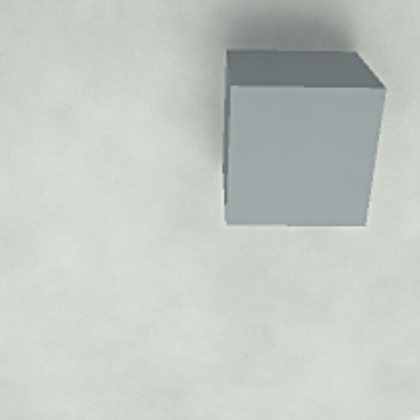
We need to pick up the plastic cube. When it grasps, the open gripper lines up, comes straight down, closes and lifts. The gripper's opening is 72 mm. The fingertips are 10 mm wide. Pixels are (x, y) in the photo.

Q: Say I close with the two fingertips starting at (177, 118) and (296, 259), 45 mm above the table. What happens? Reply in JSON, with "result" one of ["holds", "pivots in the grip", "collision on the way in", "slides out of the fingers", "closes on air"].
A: {"result": "slides out of the fingers"}
